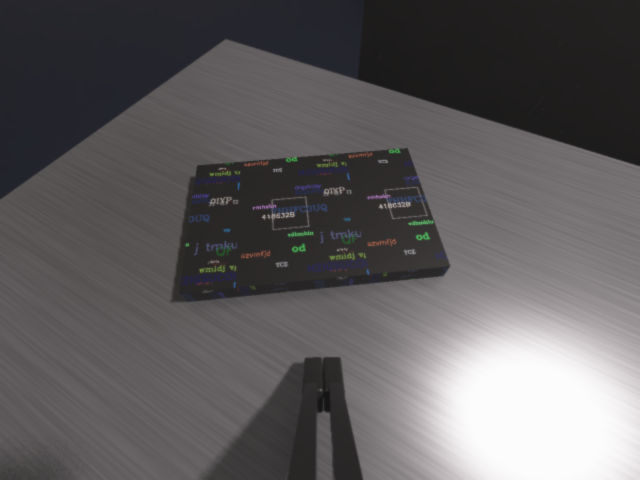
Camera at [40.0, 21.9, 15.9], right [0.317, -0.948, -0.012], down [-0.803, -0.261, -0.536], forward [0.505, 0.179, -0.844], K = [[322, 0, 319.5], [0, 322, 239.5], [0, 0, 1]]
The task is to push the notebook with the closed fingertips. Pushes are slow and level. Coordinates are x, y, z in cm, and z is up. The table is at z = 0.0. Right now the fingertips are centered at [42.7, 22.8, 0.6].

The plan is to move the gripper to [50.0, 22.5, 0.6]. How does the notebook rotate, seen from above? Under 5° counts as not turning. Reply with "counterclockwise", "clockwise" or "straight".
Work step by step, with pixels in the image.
The push goes from [322, 366] to [368, 239].
In the image, it goes mostly up.
The center of mass is at [310, 216].
The push's line passes right of the center of mass.
Pushing up, right of the center of mass, turns it counterclockwise.
Answer: counterclockwise

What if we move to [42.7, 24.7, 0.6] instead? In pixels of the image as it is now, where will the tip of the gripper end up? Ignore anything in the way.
[284, 353]

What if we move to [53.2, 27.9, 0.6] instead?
[299, 177]

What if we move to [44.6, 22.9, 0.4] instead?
[332, 329]

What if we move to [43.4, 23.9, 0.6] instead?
[304, 345]
